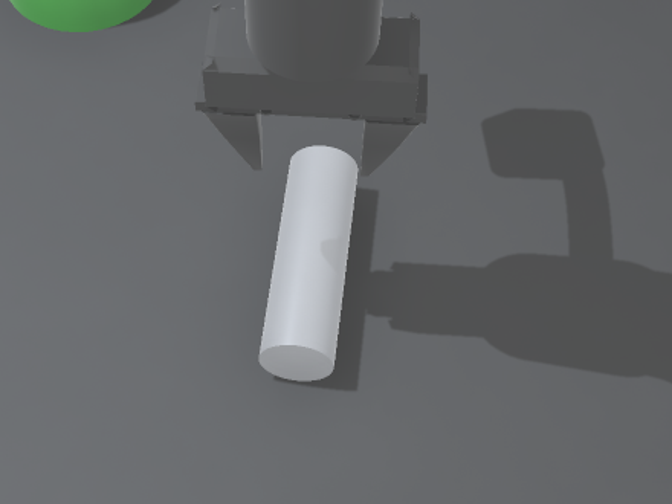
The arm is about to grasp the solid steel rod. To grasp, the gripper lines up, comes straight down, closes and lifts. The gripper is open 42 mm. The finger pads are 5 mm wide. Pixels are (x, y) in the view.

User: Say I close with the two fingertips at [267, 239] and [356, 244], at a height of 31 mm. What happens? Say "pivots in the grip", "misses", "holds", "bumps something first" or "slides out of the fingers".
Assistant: slides out of the fingers
